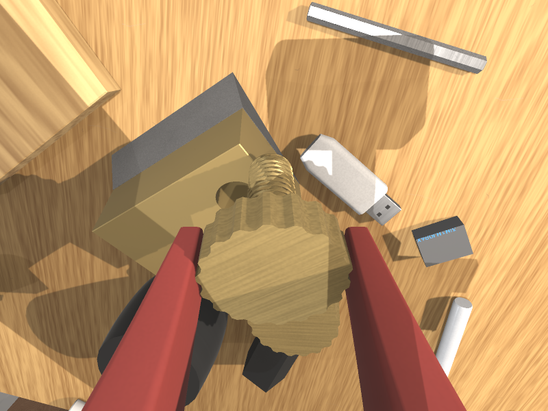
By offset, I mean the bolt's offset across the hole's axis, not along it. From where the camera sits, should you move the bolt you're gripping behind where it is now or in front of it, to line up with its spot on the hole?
Behind
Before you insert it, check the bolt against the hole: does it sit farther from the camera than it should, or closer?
Closer
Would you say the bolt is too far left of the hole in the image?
No
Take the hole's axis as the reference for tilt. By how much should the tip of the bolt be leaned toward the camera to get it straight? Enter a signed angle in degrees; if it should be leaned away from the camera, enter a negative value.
2°
